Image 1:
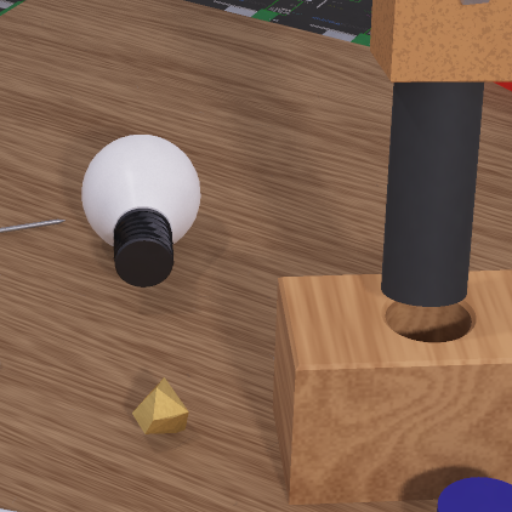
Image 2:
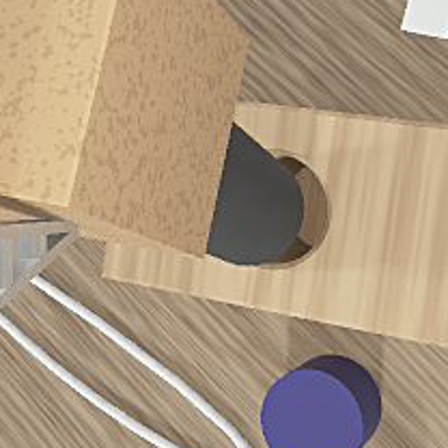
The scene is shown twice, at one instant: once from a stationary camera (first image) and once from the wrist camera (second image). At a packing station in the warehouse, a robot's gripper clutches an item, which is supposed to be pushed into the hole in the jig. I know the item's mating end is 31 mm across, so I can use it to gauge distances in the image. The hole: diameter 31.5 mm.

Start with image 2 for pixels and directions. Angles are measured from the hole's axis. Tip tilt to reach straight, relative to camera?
3.9° toward the camera.
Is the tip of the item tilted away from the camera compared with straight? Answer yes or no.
yes
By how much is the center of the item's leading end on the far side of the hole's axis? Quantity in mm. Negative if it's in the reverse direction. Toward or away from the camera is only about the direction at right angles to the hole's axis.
2.9
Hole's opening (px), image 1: [428, 315]
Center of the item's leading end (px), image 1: [423, 290]
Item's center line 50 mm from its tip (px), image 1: [433, 158]
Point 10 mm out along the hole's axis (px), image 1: [431, 292]
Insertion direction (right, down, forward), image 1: [0.00, 0.83, 0.55]
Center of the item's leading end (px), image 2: [249, 210]
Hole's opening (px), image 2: [272, 209]
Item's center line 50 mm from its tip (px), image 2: [186, 171]
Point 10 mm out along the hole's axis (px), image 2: [260, 209]
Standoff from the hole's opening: 11.3 mm
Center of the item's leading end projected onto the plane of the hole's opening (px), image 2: [262, 209]
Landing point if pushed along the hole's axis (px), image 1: [421, 316]
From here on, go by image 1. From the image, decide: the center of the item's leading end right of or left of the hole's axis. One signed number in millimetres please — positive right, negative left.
-2.7
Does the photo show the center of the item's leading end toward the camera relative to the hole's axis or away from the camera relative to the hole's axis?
Toward
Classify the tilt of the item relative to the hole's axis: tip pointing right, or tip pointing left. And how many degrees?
Right, 1.4°
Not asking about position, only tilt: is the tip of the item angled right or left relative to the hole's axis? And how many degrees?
Right, 1.4°
